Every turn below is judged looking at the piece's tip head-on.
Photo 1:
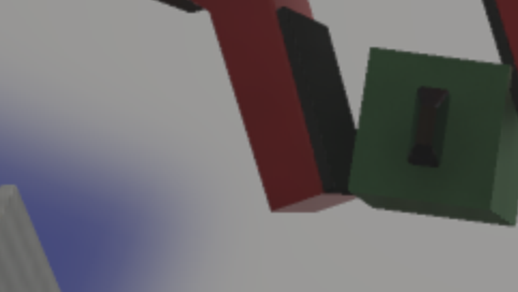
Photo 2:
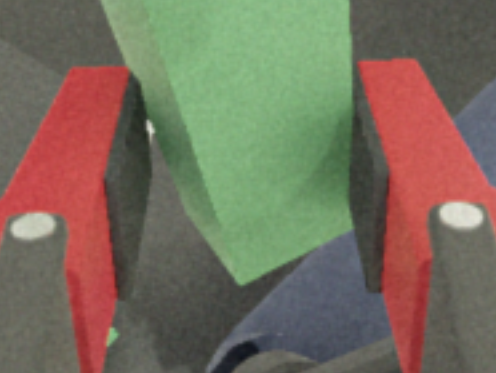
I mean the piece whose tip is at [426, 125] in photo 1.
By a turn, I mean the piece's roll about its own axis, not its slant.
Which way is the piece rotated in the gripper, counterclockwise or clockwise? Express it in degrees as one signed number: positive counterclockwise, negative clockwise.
-26
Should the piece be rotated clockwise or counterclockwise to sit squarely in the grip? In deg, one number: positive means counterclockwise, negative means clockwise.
26
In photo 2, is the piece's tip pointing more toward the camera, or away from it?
away
